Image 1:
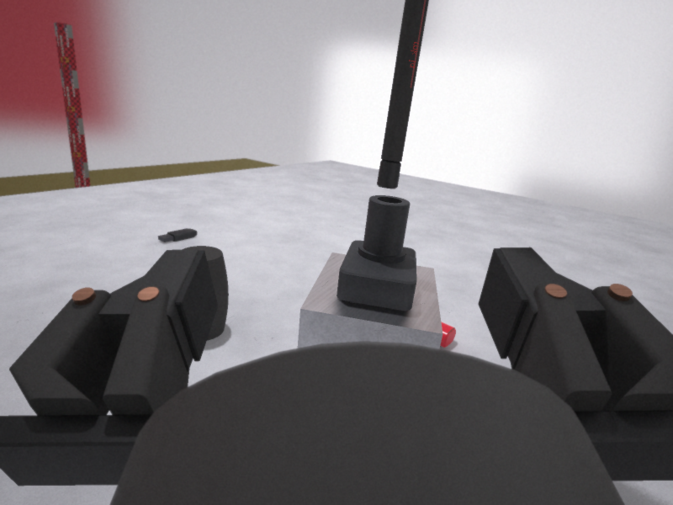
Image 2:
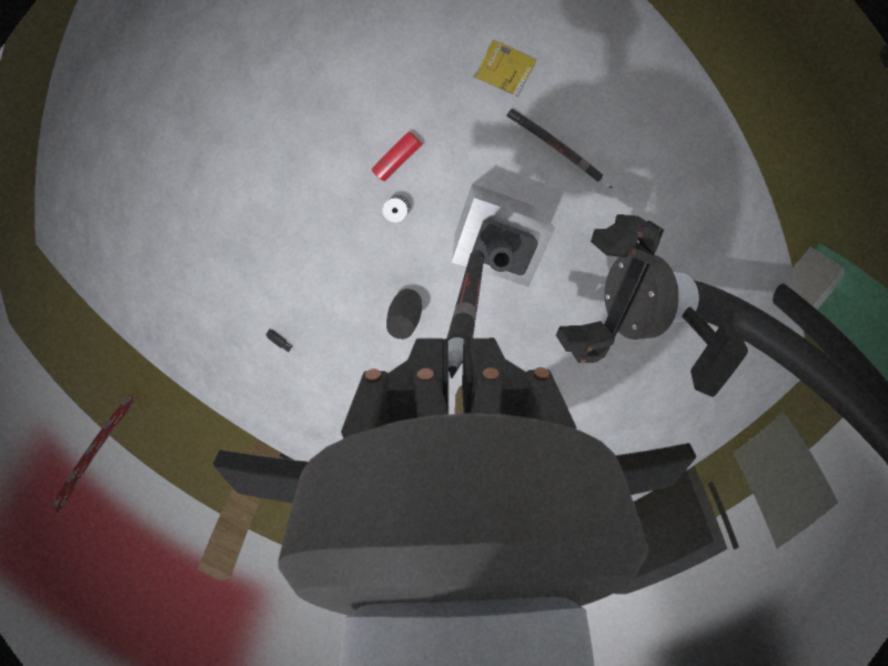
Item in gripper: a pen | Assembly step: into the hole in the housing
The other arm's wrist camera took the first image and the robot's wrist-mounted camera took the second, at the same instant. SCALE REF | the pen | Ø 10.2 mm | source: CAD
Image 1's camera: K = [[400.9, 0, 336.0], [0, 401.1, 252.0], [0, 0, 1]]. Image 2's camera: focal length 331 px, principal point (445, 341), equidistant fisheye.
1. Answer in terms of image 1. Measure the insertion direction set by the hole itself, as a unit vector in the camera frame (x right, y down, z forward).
[-0.10, 0.93, 0.35]

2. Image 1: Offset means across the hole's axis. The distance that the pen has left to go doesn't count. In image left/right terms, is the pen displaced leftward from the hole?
Yes

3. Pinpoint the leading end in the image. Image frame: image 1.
(386, 187)

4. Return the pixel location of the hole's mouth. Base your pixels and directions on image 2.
(501, 259)

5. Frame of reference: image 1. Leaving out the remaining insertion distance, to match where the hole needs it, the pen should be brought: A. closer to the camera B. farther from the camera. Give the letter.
A

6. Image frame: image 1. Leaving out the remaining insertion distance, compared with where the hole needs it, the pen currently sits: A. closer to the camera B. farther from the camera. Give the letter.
B

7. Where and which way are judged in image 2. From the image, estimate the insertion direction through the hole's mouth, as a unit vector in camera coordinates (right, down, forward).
[0.05, -0.57, 0.82]

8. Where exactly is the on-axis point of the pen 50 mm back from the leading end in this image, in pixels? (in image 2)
(471, 284)

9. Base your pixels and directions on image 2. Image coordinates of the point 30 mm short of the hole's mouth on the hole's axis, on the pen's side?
(506, 277)

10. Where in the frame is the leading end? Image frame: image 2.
(477, 256)

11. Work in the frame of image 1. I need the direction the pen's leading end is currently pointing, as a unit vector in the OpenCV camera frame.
[-0.13, 0.96, 0.25]

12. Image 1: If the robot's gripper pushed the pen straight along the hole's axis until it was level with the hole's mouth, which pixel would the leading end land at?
(386, 191)

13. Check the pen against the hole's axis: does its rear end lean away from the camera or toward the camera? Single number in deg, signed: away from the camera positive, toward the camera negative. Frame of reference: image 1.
6

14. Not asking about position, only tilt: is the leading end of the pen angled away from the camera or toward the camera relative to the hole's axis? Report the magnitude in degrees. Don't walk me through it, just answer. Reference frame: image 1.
Toward, 6°

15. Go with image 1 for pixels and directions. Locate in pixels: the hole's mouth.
(389, 199)

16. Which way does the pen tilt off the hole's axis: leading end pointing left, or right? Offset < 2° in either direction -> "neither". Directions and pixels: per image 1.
neither

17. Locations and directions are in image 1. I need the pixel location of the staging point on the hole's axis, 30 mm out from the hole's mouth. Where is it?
(400, 130)

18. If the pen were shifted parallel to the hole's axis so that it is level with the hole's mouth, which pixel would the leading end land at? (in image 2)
(476, 255)

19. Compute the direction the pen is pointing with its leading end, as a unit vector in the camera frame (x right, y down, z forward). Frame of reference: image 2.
[0.15, -0.53, 0.84]

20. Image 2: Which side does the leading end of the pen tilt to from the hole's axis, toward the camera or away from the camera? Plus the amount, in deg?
Away, 4°

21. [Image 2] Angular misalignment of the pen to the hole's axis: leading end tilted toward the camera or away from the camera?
Away
